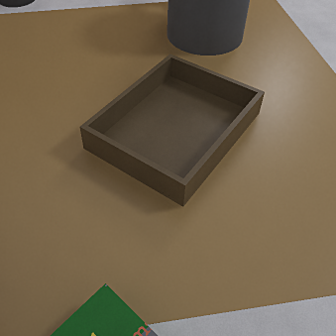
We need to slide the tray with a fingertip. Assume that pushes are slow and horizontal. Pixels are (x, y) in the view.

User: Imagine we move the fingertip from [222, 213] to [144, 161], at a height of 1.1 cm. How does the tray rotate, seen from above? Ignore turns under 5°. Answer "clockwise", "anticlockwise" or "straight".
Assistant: clockwise
